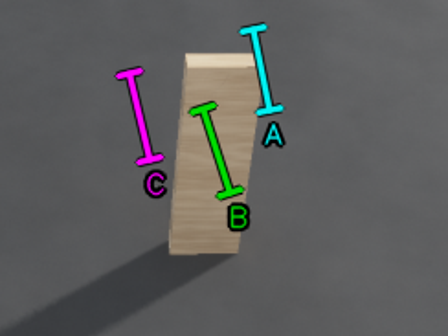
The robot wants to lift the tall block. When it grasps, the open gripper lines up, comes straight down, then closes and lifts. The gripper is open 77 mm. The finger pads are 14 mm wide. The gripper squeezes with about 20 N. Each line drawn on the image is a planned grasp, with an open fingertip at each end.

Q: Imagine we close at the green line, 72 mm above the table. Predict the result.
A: It's held firmly, and lifts cleanly.
